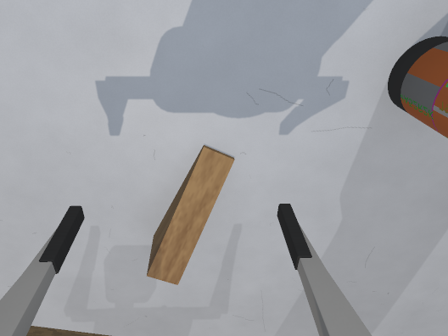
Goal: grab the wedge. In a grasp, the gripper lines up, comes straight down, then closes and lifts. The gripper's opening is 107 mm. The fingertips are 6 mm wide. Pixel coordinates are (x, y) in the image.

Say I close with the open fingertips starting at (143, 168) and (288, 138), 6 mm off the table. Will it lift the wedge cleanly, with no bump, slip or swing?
No.
